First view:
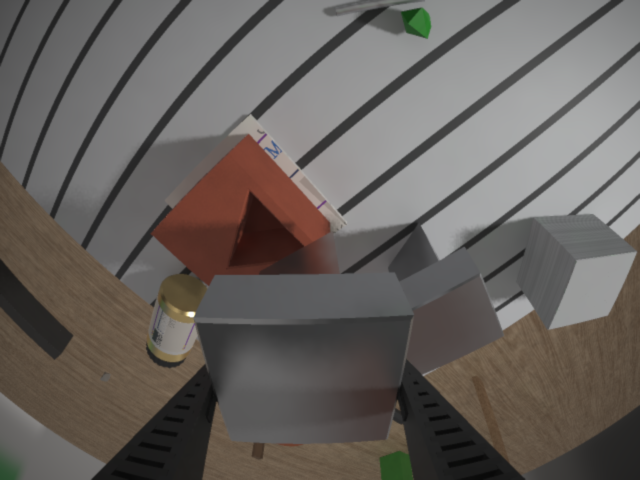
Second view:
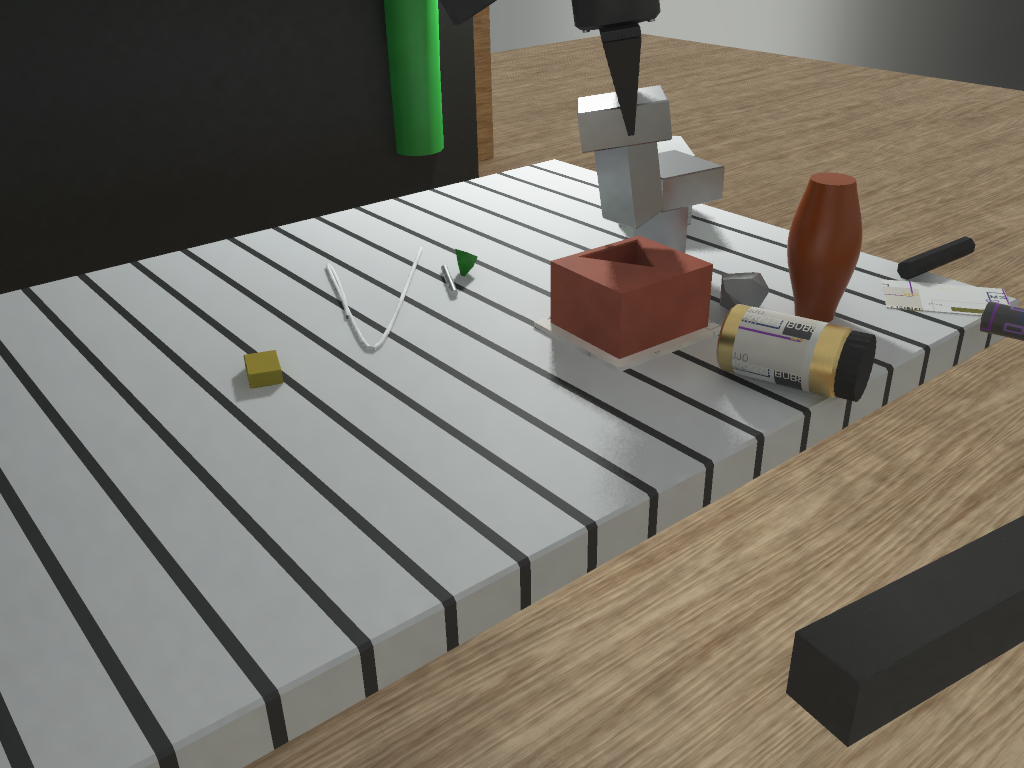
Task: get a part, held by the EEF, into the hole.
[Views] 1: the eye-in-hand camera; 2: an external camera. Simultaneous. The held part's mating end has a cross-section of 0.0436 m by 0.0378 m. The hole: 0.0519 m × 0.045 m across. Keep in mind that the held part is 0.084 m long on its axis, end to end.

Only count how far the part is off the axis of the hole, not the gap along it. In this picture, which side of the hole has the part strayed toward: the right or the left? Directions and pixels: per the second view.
It has strayed toward the right.
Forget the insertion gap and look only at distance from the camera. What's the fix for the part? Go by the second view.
Move it toward the camera.
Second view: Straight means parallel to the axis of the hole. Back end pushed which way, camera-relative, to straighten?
Toward the camera.
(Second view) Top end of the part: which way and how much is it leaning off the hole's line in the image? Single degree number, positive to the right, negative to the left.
-8.4°
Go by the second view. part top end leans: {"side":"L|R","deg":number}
{"side":"L","deg":8.4}
